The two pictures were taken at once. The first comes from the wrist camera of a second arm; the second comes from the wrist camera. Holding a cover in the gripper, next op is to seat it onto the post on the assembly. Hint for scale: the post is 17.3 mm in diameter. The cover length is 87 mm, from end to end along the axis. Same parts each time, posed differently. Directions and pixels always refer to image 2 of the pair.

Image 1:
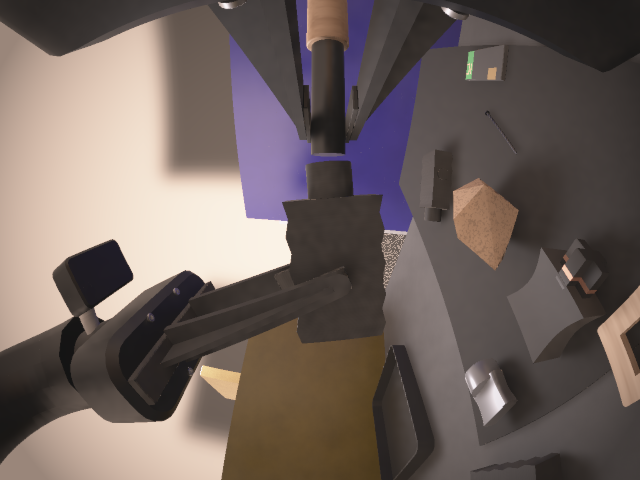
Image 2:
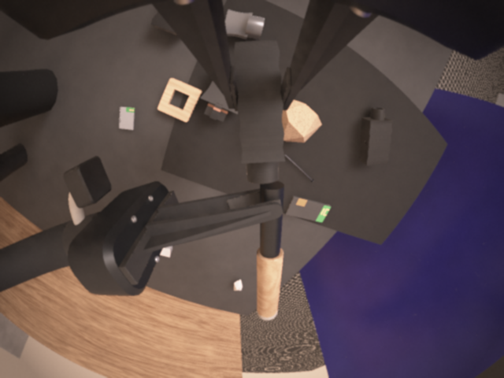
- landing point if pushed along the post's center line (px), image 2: (262, 185)
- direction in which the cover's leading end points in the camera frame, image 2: [0.06, 0.94, 0.33]

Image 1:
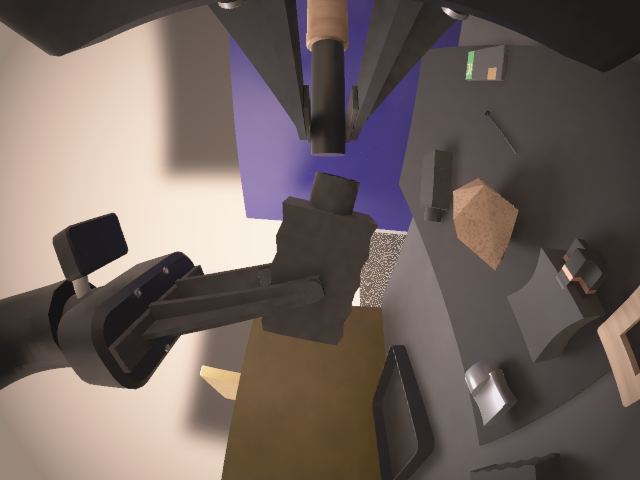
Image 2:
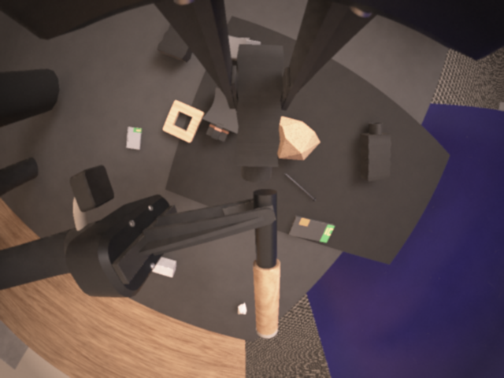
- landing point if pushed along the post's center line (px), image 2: (256, 190)
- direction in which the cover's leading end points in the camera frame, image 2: [-0.02, 0.88, 0.48]

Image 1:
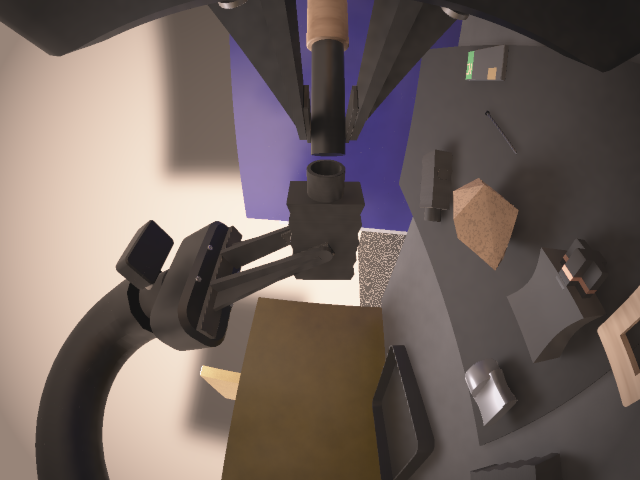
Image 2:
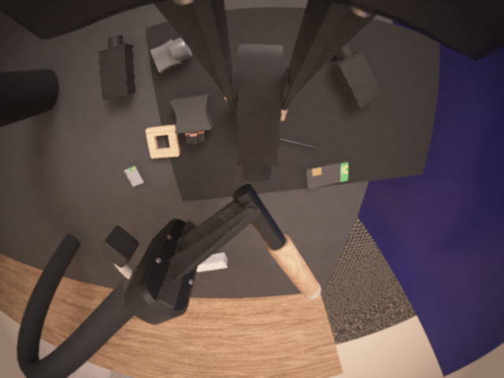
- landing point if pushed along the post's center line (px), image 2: (260, 182)
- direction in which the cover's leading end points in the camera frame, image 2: [-0.02, 0.88, 0.48]

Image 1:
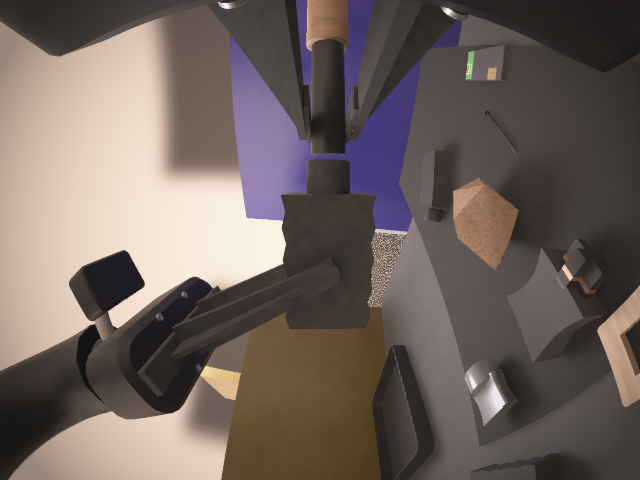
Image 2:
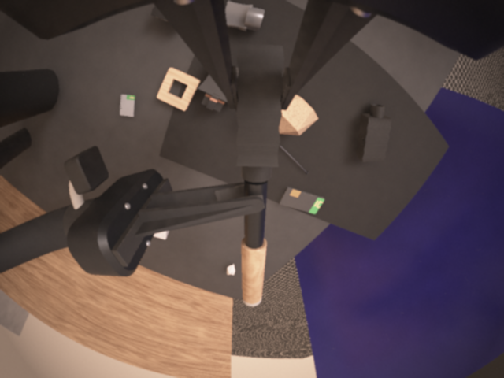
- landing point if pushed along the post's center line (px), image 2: (256, 179)
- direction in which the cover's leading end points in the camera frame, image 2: [-0.02, 0.88, 0.48]
